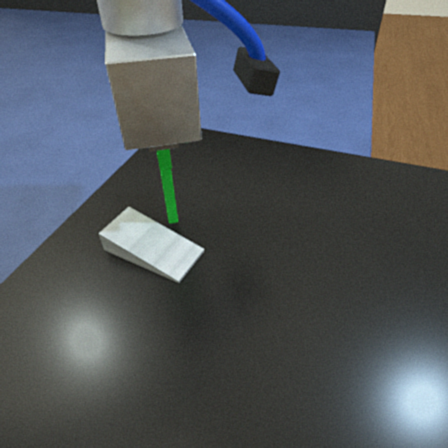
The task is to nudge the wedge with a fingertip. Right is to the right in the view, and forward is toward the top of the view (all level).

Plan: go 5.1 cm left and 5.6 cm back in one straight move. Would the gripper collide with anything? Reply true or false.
true
